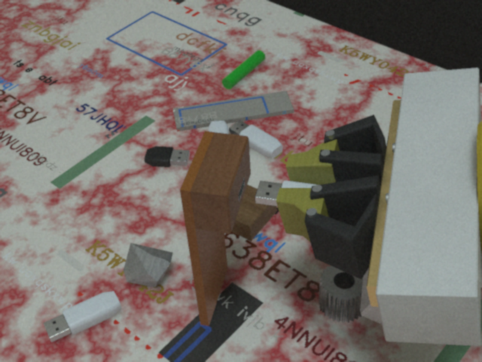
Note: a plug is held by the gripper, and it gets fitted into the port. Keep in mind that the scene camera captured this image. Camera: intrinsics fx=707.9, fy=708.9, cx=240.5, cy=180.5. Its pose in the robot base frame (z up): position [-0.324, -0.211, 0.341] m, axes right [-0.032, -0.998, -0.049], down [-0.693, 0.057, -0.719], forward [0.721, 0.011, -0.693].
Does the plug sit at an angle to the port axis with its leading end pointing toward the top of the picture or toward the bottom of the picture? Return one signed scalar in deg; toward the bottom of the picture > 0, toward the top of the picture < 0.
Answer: -0.1

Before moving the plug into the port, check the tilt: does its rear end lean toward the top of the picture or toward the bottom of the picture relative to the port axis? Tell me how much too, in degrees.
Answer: 0.1 deg down

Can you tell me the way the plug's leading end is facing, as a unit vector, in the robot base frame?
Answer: [0.27, 0.96, 0.00]

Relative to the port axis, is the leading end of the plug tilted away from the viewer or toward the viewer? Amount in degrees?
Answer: 0.1 deg away

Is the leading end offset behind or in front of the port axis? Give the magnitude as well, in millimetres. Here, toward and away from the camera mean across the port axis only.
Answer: Hard to tell from this view: somewhere between 2 mm in front and 9 mm behind. A closer look or another angle would help.

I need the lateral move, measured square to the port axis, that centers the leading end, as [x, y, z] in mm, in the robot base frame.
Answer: [0.0, 0.0, 0.0]

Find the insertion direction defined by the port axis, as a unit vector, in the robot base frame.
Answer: [0.27, 0.96, 0.00]

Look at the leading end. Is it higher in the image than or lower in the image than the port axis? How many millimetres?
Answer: 0 mm

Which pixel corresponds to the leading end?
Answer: (257, 191)

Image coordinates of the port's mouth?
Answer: (241, 189)

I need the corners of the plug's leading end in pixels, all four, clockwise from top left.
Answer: (260, 180), (260, 186), (255, 203), (254, 196)

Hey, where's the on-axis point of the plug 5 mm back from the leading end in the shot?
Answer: (267, 193)

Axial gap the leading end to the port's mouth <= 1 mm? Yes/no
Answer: no

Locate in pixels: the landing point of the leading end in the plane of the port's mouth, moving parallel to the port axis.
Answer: (241, 189)

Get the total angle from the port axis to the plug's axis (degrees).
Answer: 0.1
